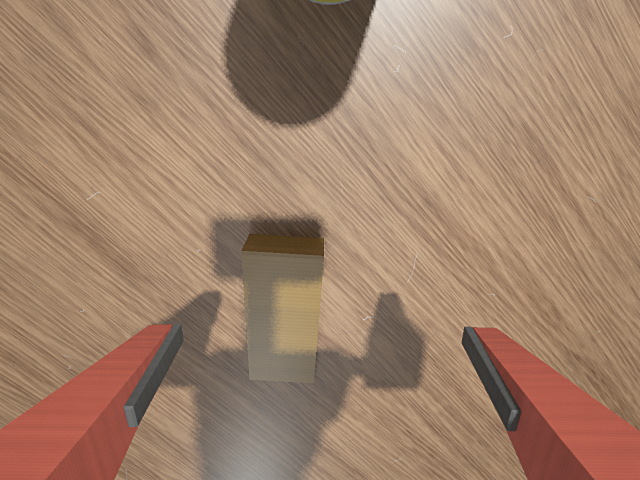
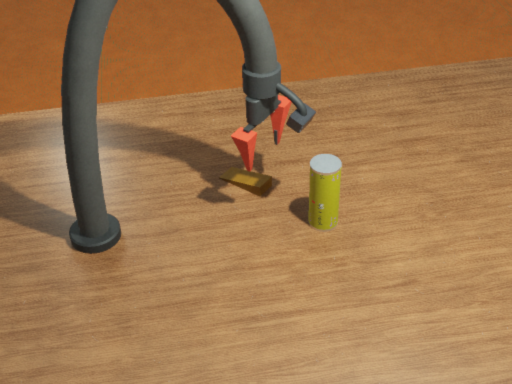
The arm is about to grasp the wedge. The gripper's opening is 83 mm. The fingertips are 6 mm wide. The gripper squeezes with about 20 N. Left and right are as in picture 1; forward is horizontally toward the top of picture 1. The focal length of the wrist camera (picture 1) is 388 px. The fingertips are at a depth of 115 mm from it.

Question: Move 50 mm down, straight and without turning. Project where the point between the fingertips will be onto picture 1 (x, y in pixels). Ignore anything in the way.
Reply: [322, 260]

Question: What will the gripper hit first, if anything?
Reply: Nothing

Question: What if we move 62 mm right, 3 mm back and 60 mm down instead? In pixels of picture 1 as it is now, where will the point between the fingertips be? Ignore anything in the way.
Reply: [463, 256]

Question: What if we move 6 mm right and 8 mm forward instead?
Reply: [344, 310]

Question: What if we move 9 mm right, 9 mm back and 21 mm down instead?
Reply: [348, 317]

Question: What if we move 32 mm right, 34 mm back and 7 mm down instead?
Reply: [415, 402]

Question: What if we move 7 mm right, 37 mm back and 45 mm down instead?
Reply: [337, 340]

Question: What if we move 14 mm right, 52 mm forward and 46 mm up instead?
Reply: [423, 225]

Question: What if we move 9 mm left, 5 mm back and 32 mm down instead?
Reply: [299, 291]

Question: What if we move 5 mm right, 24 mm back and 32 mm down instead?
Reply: [334, 333]
